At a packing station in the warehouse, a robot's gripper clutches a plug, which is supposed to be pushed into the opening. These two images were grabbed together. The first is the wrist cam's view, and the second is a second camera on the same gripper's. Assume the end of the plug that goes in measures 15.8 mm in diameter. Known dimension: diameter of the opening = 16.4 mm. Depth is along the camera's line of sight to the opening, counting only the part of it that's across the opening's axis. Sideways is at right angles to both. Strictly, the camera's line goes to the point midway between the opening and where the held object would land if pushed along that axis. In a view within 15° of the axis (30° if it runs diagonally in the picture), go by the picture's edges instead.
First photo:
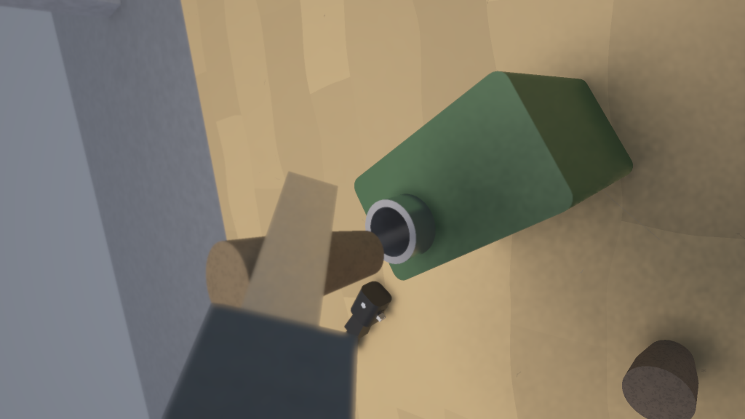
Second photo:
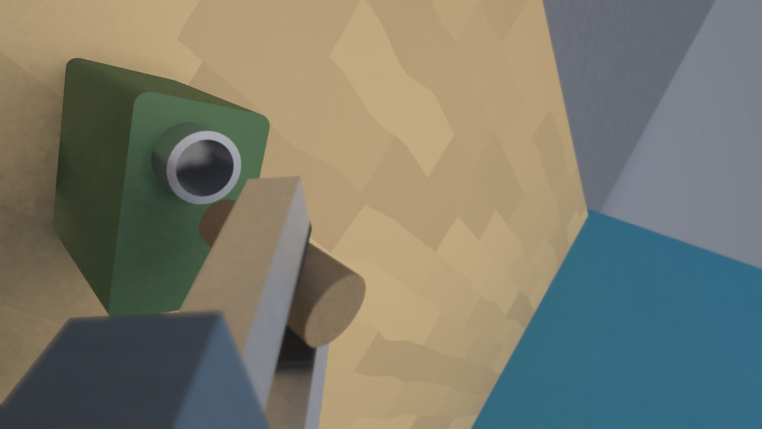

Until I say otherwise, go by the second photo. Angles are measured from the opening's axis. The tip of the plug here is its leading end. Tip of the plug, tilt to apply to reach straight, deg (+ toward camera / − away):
-7.5°
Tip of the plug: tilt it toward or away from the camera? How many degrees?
Away, 7.5°
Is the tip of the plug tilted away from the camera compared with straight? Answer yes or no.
no
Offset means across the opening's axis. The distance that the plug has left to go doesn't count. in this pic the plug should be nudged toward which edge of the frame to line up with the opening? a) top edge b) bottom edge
a
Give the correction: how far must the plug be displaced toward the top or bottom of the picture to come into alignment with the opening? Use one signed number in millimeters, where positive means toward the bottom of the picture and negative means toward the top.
-8.9 mm
